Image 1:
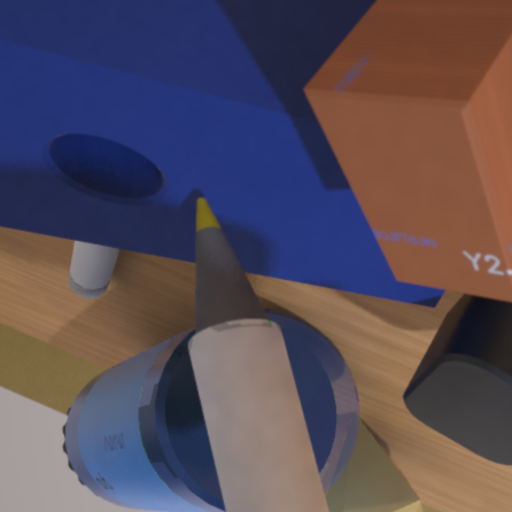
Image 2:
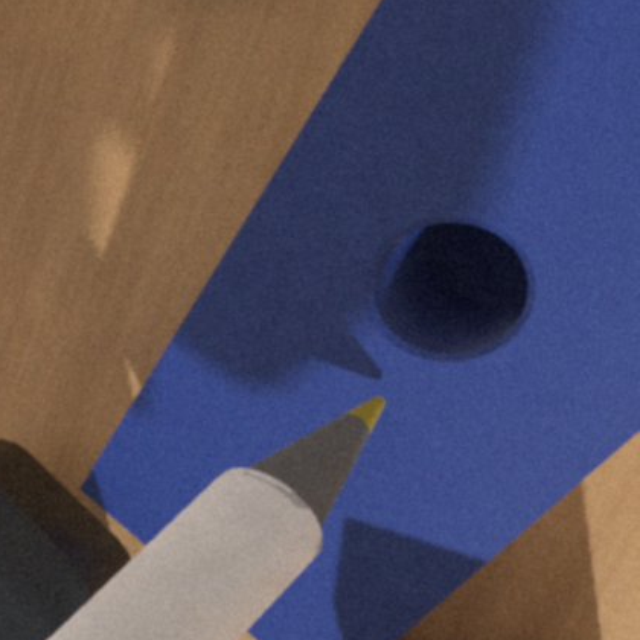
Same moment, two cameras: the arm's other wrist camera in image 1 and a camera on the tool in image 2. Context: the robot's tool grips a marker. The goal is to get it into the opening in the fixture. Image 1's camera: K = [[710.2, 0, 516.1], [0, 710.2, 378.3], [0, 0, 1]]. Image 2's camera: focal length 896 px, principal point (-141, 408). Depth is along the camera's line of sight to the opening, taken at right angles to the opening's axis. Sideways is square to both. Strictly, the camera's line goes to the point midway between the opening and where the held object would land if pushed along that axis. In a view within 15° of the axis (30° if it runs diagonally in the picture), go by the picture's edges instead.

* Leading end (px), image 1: (201, 200)
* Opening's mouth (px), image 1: (106, 172)
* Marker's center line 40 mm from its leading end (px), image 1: (266, 460)
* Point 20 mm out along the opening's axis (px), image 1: (72, 295)
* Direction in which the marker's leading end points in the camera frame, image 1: [-0.31, -0.92, 0.22]
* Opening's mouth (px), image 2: (444, 291)
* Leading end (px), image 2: (380, 400)
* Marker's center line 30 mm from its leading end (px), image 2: (220, 561)
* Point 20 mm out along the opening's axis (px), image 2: (382, 342)
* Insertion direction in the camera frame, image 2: [0.71, -0.33, 0.63]
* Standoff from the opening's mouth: 2.8 mm
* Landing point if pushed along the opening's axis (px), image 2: (388, 392)
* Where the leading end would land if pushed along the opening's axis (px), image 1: (204, 184)
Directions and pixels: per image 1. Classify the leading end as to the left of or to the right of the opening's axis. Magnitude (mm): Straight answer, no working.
Right, 12.5 mm
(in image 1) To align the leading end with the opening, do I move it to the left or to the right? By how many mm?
Left, 12.5 mm
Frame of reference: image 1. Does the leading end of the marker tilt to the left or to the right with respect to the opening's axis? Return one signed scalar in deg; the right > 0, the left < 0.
-20
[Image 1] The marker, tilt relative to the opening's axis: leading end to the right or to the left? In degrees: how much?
Left, 20°
